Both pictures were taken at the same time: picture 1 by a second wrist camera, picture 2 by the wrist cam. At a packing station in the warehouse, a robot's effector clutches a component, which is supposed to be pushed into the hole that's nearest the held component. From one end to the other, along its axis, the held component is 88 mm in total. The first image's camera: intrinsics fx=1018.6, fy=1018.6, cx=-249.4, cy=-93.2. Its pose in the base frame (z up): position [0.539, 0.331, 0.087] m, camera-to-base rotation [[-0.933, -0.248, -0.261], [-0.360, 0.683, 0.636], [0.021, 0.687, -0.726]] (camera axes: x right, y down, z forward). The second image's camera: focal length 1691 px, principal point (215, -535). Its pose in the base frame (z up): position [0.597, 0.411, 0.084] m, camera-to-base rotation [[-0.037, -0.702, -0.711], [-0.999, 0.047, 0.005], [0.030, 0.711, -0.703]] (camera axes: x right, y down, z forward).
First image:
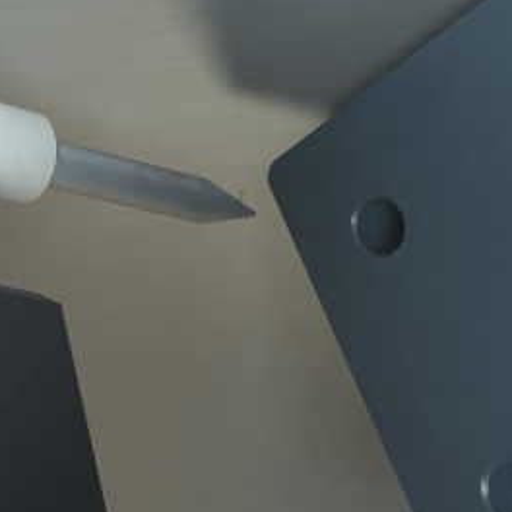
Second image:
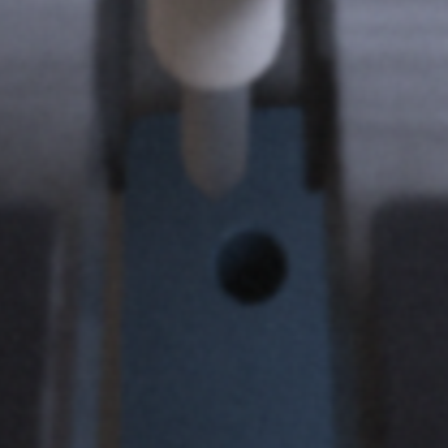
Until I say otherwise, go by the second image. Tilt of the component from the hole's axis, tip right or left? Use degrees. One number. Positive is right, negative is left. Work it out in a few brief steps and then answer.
Tip at (215, 197)
30 mm back along its center line: (215, 45)
If it were straight, that would be at (201, 49)
The difference has a component of 13.9 px right
At about 12.47 px/mm, that's 13.9 / 12.47 = 1.1 mm
Its back end leans asin(1.1 / 30) = 2° that way, so its tip points left
=> -2
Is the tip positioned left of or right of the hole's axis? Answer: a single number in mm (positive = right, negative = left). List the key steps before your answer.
Tip at (215, 197), hole at (249, 264)
Gap along the axis ≈ 17.5 mm
Pushed straight in, it lands at (221, 265)
Its miss has a component of 28.0 px left
Scale that way ≈ 9.99 px/mm
Offset = 28.0 / 9.99 = 2.8 mm
=> -2.8
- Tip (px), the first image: (253, 213)
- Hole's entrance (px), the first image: (377, 226)
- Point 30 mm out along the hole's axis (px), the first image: (185, 184)
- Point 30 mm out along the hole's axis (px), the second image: (242, 139)
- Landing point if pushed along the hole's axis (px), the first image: (361, 236)
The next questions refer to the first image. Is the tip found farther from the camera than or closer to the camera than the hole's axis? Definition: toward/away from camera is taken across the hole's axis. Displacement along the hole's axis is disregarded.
Farther
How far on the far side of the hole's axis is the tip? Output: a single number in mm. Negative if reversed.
2.2
